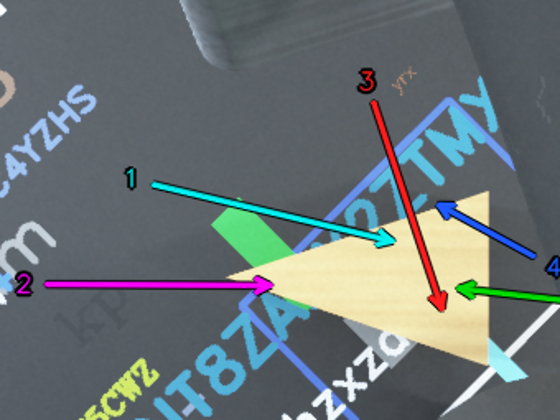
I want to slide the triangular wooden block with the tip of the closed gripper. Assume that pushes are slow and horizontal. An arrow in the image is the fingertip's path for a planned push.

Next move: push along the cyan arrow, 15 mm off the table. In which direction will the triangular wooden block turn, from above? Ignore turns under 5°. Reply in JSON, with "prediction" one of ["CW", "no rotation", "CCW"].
{"prediction": "no rotation"}
